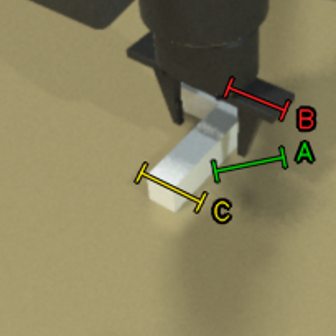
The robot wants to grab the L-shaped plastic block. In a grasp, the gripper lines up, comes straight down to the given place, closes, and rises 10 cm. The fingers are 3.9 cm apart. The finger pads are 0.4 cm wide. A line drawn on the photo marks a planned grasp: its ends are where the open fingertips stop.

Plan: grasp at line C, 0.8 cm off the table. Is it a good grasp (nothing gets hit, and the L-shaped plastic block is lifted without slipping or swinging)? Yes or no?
Yes
